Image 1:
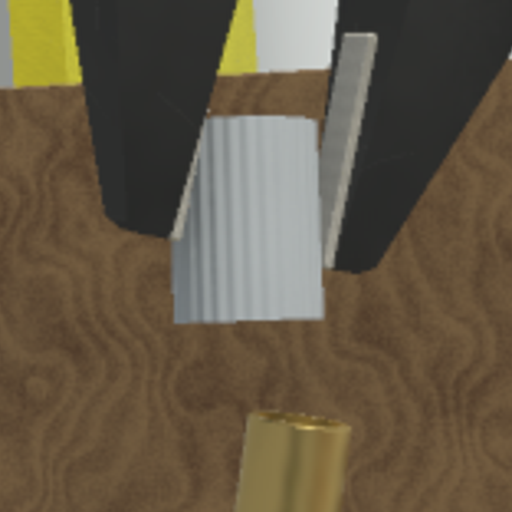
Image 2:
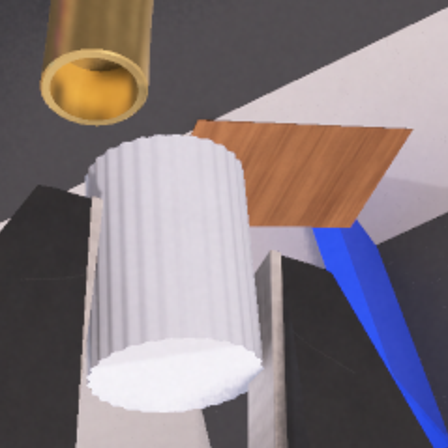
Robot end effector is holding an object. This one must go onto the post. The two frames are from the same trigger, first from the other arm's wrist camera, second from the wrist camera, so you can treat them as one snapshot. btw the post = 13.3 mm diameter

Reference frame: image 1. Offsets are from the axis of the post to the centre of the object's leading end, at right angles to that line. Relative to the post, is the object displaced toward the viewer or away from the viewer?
Toward the viewer

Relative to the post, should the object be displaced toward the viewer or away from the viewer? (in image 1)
Away from the viewer

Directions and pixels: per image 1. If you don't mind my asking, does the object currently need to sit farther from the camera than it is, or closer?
farther

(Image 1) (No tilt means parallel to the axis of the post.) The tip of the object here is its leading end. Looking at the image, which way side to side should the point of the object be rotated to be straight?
Left

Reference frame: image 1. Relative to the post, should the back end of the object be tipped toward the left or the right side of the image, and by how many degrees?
Toward the right side, 10 degrees

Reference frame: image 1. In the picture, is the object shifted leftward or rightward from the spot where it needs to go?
It's shifted leftward.

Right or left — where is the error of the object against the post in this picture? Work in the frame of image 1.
Left

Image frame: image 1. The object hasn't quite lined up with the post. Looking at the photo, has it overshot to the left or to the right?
It has overshot to the left.

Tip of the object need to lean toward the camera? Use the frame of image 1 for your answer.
No
